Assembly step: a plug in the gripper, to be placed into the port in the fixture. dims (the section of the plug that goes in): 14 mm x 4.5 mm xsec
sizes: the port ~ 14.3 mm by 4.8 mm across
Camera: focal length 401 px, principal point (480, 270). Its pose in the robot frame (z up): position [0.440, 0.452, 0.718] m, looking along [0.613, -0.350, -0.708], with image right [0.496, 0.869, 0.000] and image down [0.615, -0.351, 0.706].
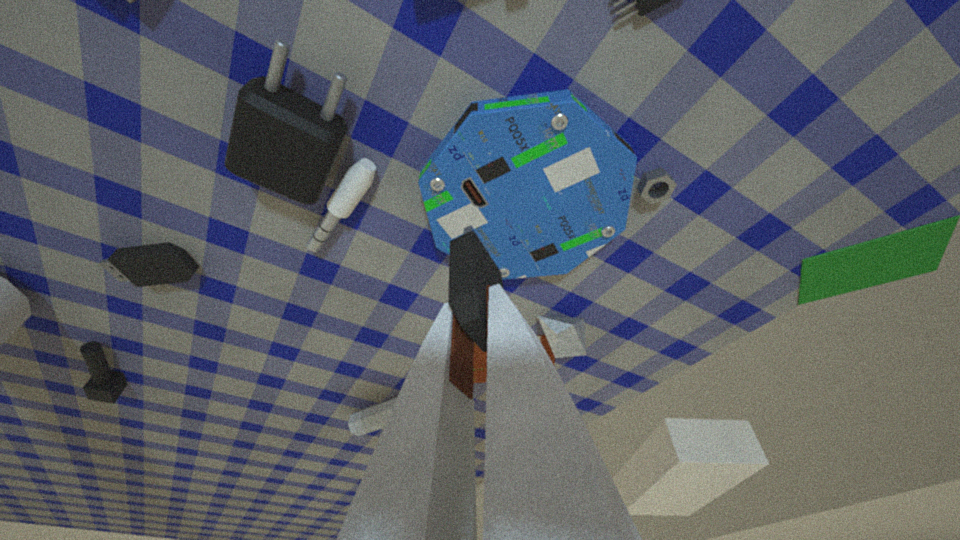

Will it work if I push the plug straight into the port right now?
No. Swing the plug's tail end 2 degrees left and 6 degrees away from the camera, pivoting on its tip. Shift the plug 0.09 cm left and 0.34 cm away from the camera. Then push it straight in.
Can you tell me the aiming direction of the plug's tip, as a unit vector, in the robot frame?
[0.07, -0.09, -0.99]
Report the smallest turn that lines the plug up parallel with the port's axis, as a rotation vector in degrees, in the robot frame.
[5, 4, 0]
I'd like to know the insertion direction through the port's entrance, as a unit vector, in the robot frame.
[0.00, 0.00, -1.00]
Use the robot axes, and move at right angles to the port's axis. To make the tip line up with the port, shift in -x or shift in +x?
+x
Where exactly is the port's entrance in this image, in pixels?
(473, 194)
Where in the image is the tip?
(475, 241)
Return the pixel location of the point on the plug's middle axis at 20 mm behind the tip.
(477, 278)
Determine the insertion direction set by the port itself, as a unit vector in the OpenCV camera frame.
[0.00, -0.71, 0.71]
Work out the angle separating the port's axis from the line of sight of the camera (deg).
34 degrees
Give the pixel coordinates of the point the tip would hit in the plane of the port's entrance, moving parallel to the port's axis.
(475, 187)
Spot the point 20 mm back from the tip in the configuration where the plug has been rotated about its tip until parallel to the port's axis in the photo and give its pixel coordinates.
(474, 283)
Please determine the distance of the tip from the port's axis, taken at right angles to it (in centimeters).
0.35 cm
